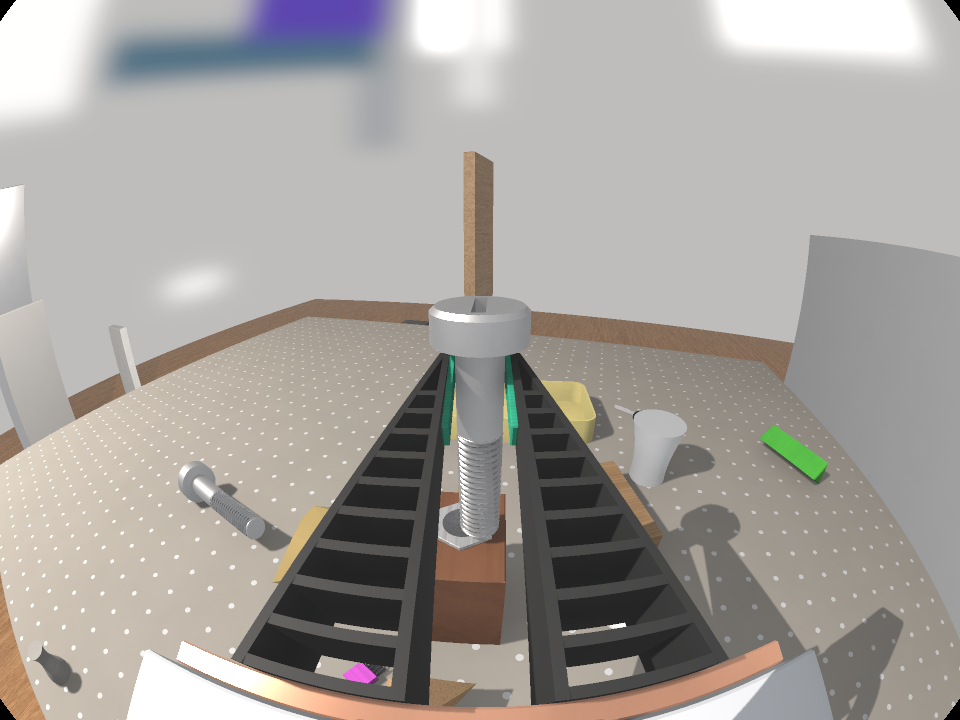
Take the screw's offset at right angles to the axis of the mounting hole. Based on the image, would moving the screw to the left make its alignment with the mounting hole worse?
No

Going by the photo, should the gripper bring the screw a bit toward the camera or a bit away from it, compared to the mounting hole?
A bit away from the camera, 5.3 mm.

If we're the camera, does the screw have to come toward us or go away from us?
away from us
